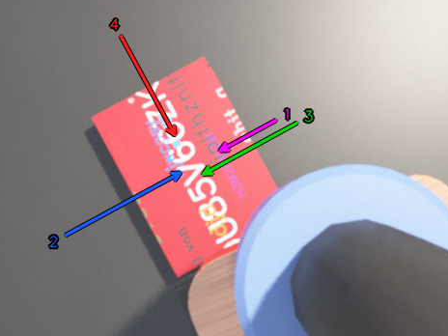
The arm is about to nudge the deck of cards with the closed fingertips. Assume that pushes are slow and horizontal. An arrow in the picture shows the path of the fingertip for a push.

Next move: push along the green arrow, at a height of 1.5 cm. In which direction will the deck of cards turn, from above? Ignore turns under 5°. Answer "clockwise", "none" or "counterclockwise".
clockwise
